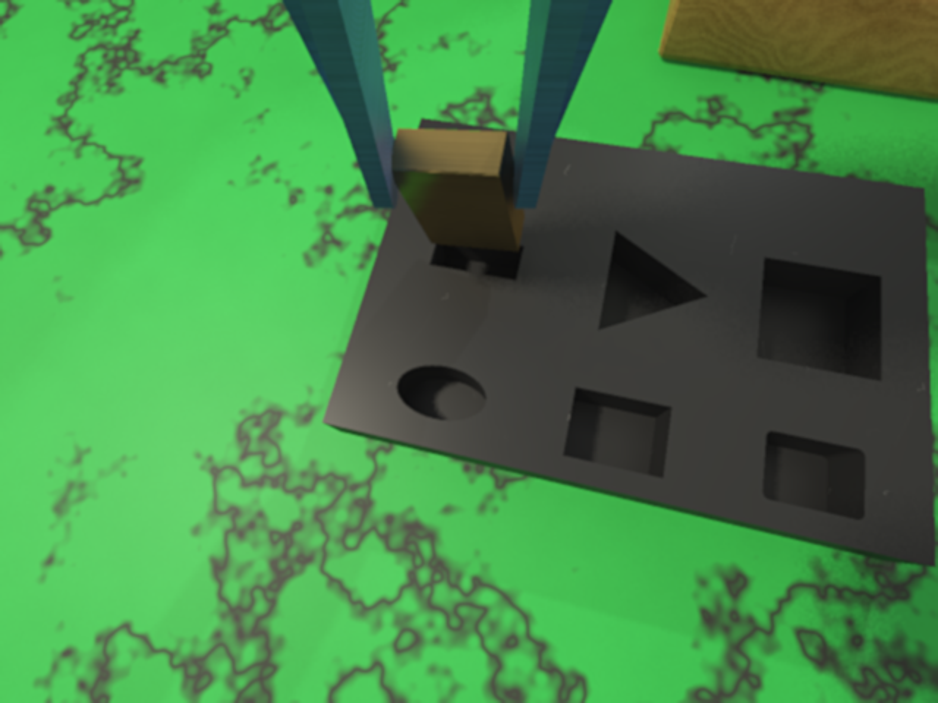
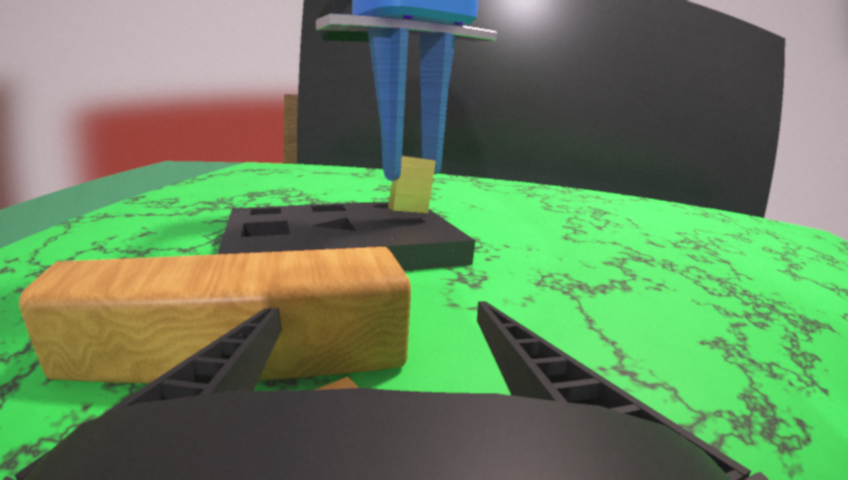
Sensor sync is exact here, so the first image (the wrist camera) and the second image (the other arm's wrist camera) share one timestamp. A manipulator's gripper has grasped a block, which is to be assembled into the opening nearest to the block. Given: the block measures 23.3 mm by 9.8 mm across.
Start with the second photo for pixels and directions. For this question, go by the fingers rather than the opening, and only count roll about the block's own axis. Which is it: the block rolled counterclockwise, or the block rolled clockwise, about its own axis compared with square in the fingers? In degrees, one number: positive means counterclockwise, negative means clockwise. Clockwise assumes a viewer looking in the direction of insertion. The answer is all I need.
-11
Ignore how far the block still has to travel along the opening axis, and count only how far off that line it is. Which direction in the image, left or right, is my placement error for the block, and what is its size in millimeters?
Right, 1.1 mm
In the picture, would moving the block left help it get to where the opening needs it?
Yes
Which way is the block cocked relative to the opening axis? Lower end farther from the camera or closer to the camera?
closer
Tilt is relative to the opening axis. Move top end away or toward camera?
toward
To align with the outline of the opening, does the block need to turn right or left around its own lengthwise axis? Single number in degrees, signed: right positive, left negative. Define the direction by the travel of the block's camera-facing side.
-2
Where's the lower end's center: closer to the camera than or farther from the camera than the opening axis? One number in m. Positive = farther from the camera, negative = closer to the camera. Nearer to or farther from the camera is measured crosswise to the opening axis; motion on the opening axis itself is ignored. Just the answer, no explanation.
-0.0030
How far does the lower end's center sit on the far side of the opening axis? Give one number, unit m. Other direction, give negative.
-0.0030
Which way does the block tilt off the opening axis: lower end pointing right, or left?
left
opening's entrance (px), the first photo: (476, 255)
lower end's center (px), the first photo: (477, 230)
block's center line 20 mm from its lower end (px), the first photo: (460, 187)
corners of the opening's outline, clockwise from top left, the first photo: (439, 231), (524, 246), (516, 280), (429, 264)
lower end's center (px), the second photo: (408, 210)
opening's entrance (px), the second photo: (405, 221)
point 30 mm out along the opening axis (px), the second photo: (408, 174)
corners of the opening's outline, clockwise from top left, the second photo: (385, 219), (420, 218), (426, 222), (390, 224)
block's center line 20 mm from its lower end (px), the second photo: (412, 179)
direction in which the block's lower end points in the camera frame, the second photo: [-0.13, 0.97, 0.20]
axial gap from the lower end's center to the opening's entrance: 0.0076 m
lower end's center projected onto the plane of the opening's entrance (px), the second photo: (407, 222)
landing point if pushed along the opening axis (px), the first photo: (479, 245)
